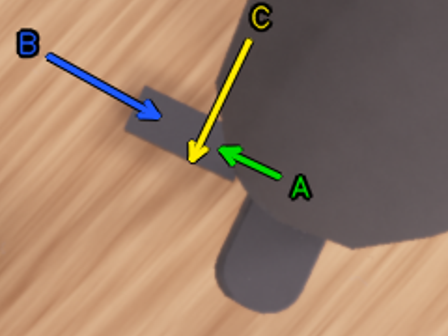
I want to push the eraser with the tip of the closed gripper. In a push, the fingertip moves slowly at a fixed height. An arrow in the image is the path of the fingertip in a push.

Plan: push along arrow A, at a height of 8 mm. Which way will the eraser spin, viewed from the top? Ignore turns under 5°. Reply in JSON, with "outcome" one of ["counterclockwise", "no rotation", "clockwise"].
{"outcome": "no rotation"}
